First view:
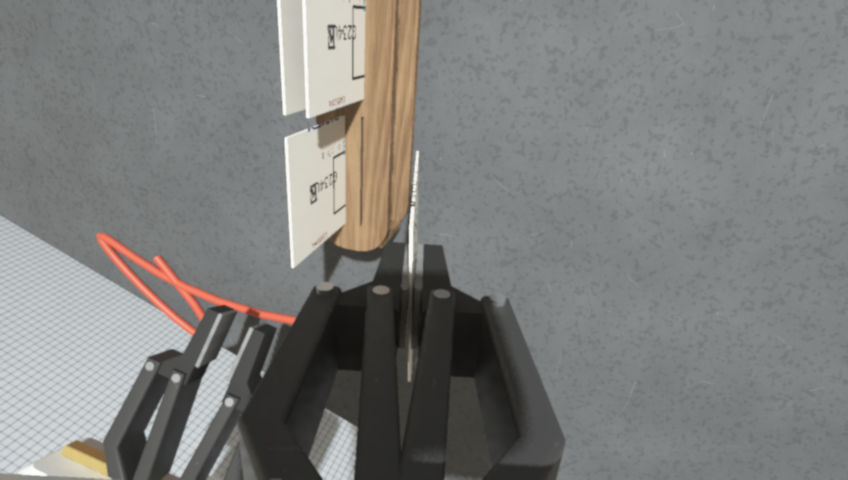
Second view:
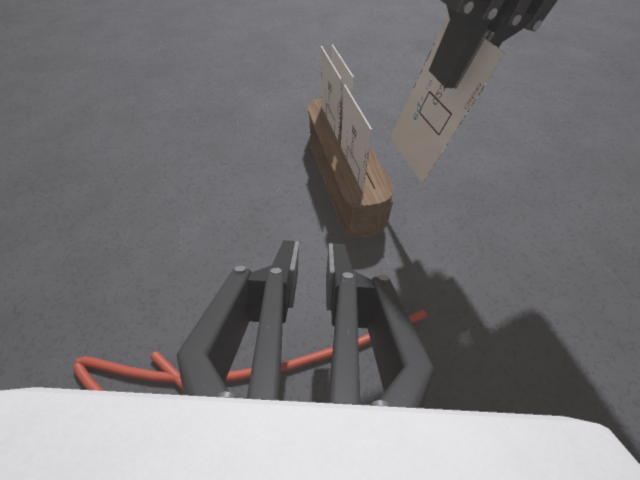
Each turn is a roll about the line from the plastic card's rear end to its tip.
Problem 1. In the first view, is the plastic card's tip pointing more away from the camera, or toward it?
away

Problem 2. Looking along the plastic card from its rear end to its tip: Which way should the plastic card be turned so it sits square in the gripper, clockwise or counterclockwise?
clockwise

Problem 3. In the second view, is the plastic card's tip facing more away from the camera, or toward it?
away
